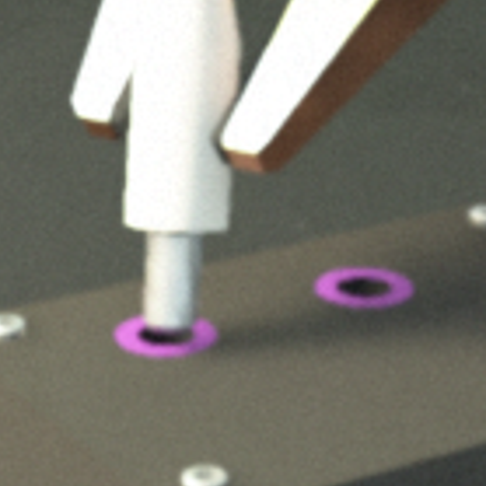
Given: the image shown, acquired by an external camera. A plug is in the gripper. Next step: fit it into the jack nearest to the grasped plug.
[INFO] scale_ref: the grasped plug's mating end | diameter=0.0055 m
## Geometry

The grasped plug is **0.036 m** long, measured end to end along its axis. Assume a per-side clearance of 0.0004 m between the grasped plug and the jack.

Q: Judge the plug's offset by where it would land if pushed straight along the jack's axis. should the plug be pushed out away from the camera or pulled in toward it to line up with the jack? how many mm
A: pushed out away from the camera, 3.2 mm

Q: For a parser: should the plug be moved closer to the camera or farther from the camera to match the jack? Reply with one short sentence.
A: It should be moved farther from the camera.

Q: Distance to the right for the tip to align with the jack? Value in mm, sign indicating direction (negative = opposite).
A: -0.4

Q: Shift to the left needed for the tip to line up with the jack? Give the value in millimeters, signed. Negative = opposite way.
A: 0.4

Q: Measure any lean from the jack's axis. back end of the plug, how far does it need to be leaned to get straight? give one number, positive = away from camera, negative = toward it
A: -13°

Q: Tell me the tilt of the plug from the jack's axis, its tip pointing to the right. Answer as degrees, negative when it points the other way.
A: -4

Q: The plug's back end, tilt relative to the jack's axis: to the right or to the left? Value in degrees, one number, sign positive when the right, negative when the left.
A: 4

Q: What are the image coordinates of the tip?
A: (170, 329)

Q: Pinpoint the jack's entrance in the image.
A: (166, 335)

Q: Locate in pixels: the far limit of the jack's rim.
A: (166, 323)

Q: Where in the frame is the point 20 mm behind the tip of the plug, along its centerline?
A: (182, 135)

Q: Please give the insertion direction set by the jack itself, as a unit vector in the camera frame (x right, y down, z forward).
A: [0.03, 0.91, 0.42]

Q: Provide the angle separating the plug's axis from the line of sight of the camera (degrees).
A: 79°

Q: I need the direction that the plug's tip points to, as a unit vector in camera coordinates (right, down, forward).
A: [-0.05, 0.98, 0.20]

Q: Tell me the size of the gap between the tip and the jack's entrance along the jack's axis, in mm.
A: 2.1 mm

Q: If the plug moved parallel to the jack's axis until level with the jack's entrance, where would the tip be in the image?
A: (170, 347)
